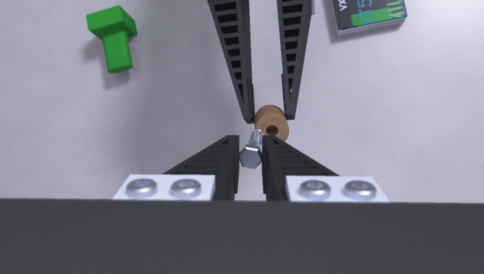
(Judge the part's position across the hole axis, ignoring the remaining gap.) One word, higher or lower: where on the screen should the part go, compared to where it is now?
lower
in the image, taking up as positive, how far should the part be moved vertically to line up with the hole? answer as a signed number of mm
-4.7 mm
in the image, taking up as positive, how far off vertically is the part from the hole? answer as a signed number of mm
+4.7 mm
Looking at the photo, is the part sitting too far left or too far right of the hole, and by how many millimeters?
Too far left, 7.3 mm
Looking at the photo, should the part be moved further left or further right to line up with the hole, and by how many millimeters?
Further right, 7.3 mm
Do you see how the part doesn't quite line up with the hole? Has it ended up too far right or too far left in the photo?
It's ended up too far left.
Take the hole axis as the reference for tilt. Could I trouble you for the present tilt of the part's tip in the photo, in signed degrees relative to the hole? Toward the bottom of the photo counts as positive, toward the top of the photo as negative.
-4°
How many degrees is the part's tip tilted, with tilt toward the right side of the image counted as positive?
6°
